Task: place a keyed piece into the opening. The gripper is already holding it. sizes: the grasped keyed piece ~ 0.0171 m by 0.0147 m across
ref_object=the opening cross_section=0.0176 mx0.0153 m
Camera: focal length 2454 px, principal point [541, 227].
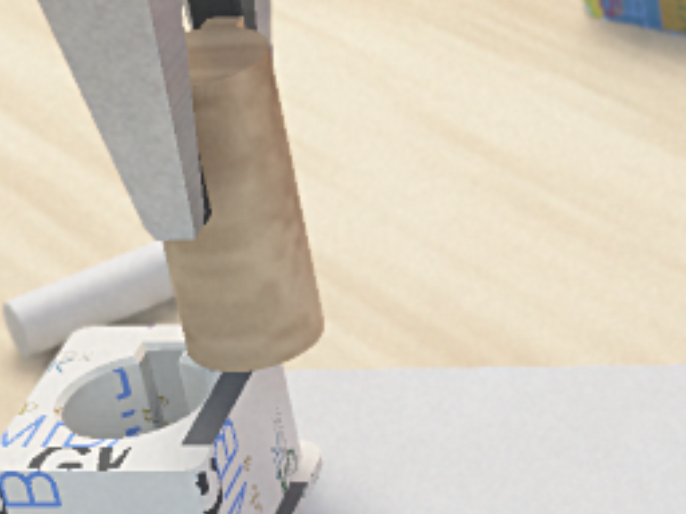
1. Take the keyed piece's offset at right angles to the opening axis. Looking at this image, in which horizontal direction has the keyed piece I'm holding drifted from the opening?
To the right.

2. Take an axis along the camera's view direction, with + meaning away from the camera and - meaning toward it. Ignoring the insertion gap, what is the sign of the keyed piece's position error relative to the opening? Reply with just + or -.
+

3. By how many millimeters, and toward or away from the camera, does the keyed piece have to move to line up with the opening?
6.2 mm toward the camera.
